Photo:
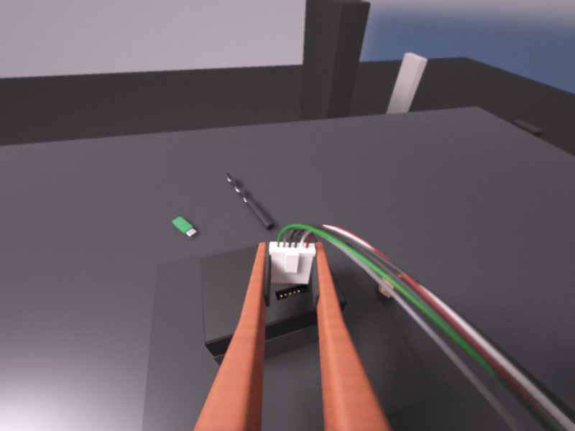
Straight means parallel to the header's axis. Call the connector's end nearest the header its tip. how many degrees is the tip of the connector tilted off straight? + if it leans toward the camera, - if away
+6.7°
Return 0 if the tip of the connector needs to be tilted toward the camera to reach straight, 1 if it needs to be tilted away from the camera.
1
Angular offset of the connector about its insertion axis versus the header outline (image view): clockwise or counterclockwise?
clockwise
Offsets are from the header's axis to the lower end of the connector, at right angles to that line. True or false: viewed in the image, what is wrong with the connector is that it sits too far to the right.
False
